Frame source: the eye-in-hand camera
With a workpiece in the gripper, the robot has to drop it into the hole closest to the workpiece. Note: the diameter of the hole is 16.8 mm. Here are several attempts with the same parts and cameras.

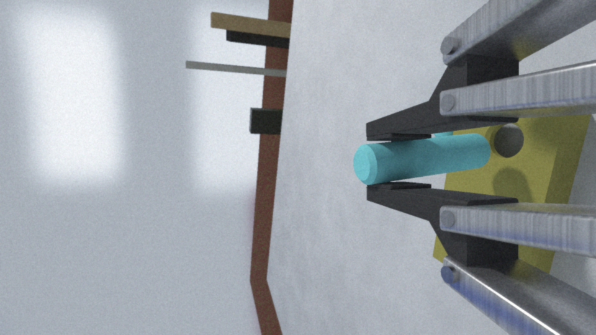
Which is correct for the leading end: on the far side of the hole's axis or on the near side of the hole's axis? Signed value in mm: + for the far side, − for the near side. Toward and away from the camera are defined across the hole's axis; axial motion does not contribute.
1.6
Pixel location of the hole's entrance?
[503, 140]
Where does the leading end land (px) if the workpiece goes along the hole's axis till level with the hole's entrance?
[499, 150]
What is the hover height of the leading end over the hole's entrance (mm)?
14.3

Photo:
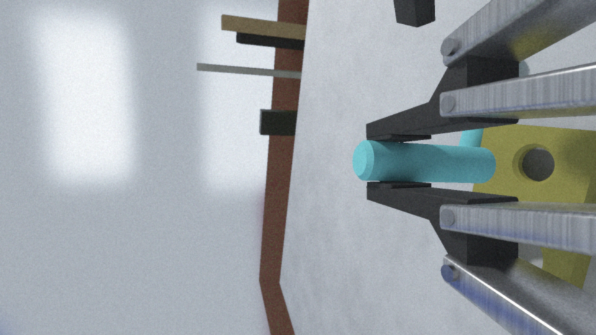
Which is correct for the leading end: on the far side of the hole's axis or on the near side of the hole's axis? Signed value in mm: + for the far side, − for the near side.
1.9
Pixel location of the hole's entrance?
[532, 164]
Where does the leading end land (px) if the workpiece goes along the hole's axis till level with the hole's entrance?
[528, 164]
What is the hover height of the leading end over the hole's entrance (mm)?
28.8

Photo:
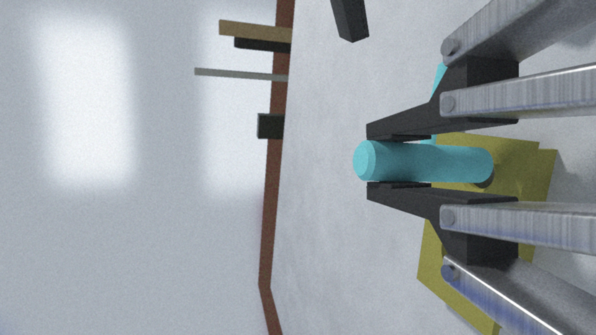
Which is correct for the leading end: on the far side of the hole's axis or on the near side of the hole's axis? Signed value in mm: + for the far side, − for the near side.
-8.2
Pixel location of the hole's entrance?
[476, 172]
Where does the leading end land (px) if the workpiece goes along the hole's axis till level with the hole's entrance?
[491, 165]
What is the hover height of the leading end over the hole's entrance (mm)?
6.7

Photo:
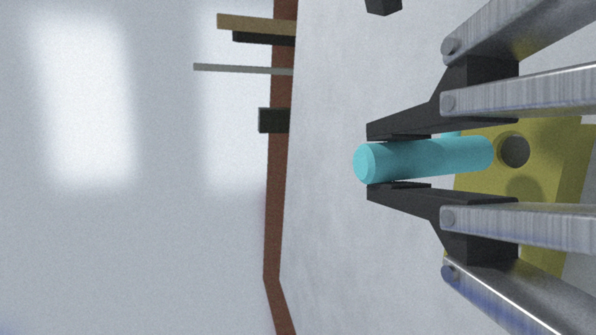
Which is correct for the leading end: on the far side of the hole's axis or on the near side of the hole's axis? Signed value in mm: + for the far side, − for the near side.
0.0
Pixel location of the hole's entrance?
[509, 151]
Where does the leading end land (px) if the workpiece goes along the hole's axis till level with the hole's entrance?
[509, 151]
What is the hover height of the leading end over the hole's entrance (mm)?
17.9

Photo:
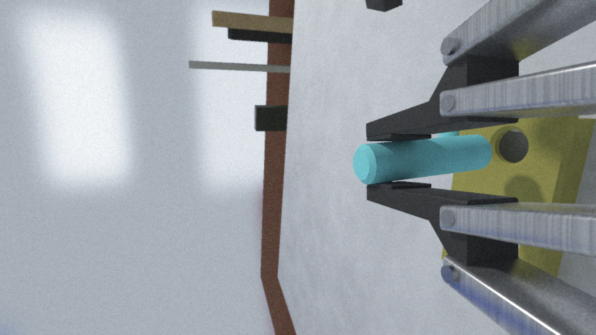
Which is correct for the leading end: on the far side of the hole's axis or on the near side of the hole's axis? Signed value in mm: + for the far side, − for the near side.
0.1
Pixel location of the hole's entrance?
[508, 146]
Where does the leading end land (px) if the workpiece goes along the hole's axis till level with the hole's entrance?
[508, 150]
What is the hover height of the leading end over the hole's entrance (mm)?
18.6

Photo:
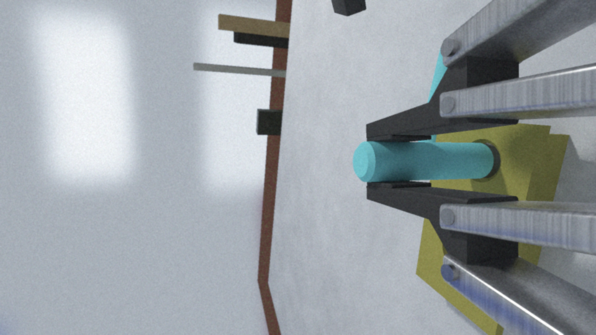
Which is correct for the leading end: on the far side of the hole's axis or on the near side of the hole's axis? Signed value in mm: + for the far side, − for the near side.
0.0
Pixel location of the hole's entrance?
[480, 160]
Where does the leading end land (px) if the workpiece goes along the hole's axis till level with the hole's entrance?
[480, 160]
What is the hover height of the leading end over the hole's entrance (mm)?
0.2

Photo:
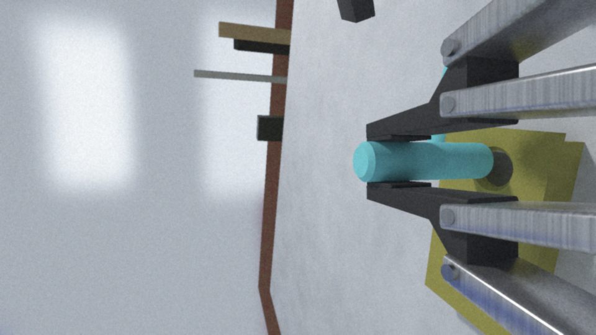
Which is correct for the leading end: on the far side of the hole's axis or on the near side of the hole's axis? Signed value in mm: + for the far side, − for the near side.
4.1
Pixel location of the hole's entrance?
[492, 168]
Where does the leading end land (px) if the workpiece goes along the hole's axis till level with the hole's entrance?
[483, 160]
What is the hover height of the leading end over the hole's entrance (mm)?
2.1

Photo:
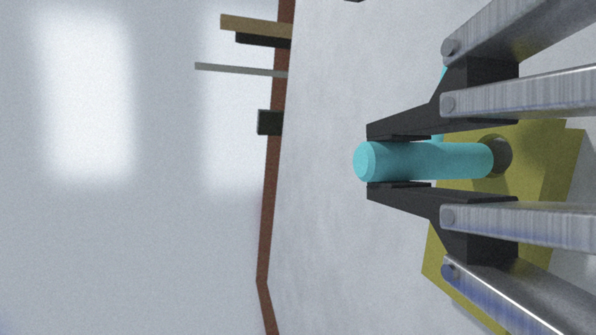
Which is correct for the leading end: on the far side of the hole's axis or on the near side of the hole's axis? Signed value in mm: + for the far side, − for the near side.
4.4
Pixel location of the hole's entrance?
[491, 155]
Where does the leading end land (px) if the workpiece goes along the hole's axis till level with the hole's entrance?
[482, 160]
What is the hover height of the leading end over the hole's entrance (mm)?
1.4
